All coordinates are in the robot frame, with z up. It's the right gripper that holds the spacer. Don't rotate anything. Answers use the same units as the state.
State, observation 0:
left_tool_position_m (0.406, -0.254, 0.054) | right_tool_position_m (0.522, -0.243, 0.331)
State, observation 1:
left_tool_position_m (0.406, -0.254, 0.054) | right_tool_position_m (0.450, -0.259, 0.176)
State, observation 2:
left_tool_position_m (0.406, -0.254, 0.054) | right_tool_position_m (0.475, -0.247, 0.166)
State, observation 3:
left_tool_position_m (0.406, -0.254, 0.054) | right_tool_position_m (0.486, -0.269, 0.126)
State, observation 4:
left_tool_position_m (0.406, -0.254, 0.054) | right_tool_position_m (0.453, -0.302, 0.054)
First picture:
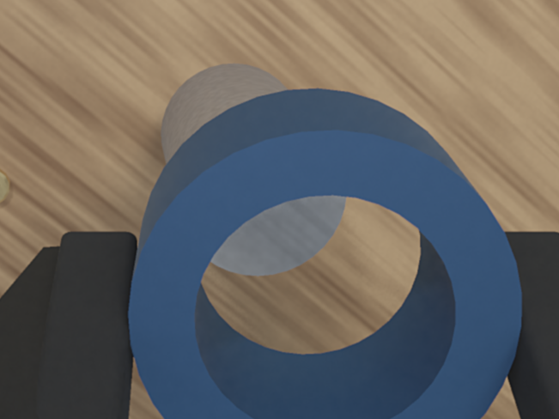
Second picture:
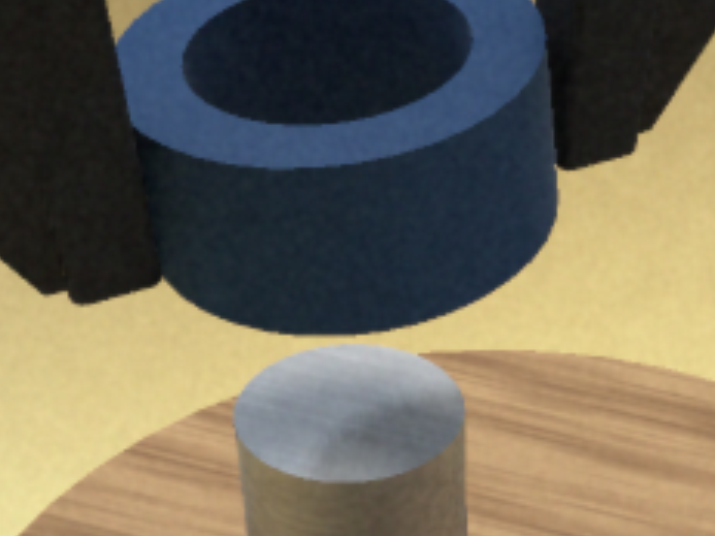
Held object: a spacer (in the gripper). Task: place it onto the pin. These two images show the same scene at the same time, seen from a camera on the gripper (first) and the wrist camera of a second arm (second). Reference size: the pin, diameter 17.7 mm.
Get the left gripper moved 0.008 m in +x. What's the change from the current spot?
(0.008, 0.000, 0.000)
